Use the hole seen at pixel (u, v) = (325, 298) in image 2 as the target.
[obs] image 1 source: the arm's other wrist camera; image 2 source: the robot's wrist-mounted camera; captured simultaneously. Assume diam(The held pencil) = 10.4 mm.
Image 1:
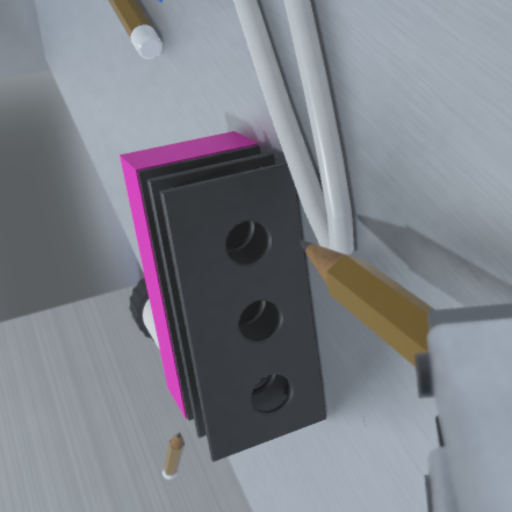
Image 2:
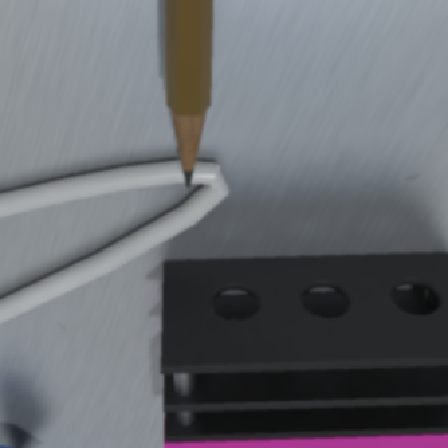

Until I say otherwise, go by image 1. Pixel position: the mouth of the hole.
[260, 321]
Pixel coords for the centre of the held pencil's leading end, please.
[301, 242]
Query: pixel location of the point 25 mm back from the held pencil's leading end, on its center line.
[350, 279]
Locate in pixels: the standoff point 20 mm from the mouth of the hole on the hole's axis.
[287, 349]
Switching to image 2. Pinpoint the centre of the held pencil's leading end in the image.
[188, 186]
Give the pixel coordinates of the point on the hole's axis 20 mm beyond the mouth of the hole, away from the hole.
[330, 241]
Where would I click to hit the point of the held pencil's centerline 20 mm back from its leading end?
[188, 117]
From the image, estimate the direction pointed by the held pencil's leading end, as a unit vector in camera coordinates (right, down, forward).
[-0.01, 0.88, 0.48]
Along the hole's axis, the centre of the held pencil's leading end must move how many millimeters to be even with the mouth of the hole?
38 mm
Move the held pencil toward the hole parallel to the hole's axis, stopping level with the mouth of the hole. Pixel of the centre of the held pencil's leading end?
[192, 299]
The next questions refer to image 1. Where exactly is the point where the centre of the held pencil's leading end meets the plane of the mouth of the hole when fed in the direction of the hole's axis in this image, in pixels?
[246, 203]
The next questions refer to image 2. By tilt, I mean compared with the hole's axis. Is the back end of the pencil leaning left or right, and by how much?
Right, 1.8°
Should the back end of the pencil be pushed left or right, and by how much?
Left, 1.8°
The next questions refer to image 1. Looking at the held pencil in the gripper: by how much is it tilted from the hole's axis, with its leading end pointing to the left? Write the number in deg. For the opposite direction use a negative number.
0.3
